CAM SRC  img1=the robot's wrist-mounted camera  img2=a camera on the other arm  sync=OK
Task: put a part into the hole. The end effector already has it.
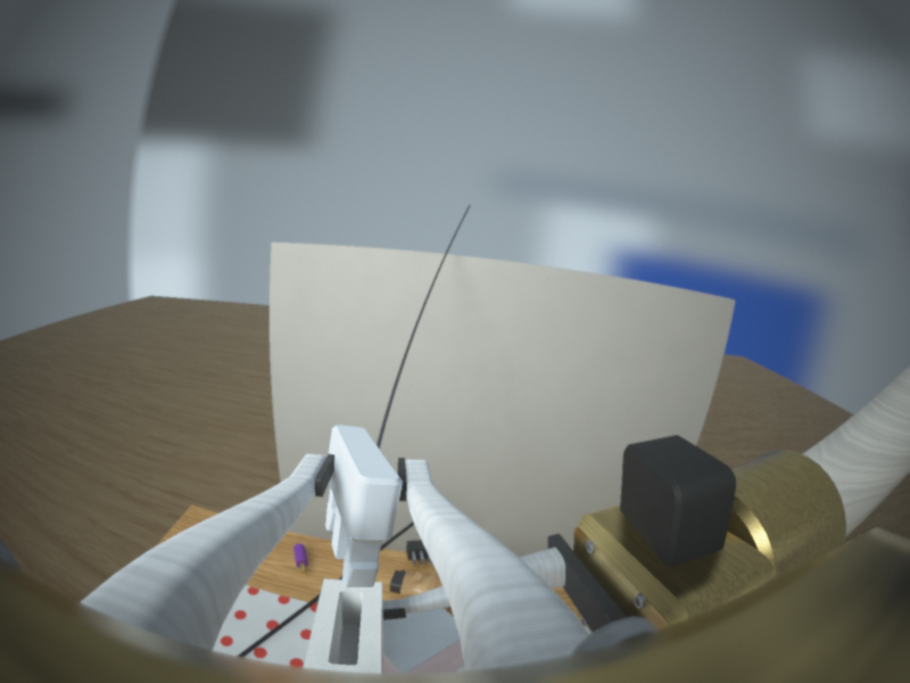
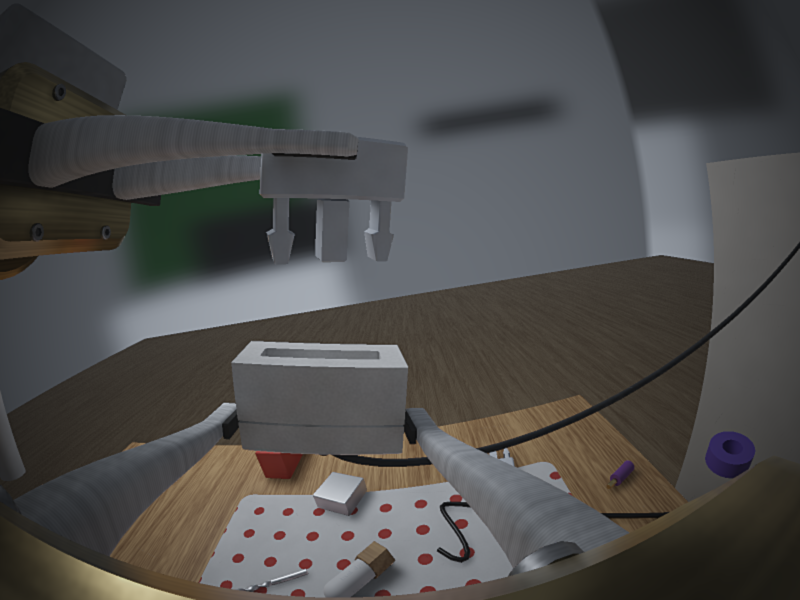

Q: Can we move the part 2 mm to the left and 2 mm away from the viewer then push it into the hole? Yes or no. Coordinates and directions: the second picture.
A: No. Swing the part's tail end 8.6° away from the viewer, pivoting on its leading end. Twist it 17.3° clockwise, as seen from its tail end. Then make that move, and slide it straight in.
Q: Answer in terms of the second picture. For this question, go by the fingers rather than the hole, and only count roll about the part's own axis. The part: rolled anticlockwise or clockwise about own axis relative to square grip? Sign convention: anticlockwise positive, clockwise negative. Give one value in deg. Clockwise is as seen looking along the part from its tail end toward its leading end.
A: 17.4
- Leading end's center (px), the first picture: (347, 553)
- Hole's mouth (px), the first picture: (347, 624)
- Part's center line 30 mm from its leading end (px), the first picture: (361, 455)
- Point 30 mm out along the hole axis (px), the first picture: (340, 547)
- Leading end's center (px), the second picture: (330, 259)
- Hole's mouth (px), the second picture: (320, 354)
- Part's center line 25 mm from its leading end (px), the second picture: (335, 164)
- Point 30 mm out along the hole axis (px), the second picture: (322, 246)
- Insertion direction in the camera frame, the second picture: [-0.05, 0.99, 0.15]
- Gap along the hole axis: 26 mm
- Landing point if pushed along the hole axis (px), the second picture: (328, 355)
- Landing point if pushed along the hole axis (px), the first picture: (352, 620)
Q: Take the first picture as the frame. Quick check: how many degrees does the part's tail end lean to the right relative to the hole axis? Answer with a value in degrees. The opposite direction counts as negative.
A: 8.5
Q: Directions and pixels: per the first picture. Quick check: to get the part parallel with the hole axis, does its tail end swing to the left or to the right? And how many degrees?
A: Left, 8.5°
